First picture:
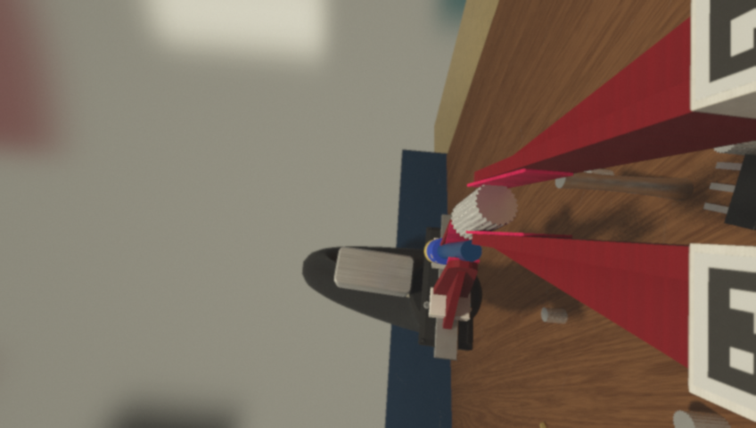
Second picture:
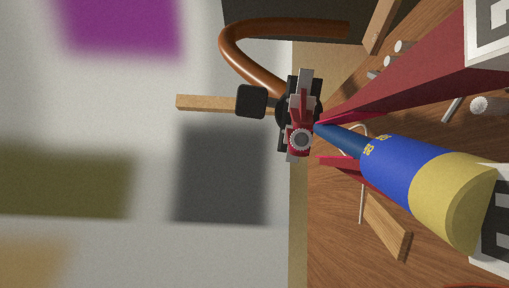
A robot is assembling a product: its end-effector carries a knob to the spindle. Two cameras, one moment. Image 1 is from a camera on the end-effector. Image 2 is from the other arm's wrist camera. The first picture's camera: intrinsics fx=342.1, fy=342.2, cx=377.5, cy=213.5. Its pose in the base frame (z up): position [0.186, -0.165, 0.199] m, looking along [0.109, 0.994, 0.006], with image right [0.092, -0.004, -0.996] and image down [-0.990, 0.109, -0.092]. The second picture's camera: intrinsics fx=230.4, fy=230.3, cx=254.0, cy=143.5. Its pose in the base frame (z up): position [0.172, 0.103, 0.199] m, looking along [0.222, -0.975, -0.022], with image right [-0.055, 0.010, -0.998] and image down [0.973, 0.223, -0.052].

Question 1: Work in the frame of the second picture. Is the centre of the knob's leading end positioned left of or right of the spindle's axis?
left
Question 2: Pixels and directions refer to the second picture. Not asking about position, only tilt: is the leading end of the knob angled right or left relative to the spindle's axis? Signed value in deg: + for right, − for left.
-9
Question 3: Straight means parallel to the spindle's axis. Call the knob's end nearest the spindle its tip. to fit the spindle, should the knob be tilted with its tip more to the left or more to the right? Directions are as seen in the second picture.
right
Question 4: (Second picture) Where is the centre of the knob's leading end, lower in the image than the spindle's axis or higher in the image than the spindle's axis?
lower
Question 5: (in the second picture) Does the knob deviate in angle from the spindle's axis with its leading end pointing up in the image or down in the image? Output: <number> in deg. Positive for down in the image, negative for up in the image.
-12
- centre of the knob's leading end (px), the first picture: [469, 220]
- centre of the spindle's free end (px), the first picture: [471, 250]
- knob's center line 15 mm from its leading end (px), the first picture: [489, 208]
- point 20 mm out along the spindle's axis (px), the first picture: [485, 250]
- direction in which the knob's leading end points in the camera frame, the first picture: [-0.18, 0.29, 0.94]
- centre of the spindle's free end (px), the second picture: [320, 127]
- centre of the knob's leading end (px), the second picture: [301, 139]
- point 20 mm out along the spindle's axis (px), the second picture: [311, 122]
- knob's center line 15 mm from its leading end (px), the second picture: [300, 139]
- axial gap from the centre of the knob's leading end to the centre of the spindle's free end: 17.2 mm
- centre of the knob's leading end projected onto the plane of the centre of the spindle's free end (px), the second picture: [308, 145]
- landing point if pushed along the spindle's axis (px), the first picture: [459, 224]
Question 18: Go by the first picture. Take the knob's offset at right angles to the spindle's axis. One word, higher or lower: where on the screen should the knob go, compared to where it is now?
lower
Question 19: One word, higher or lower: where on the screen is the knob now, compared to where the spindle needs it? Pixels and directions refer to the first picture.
higher
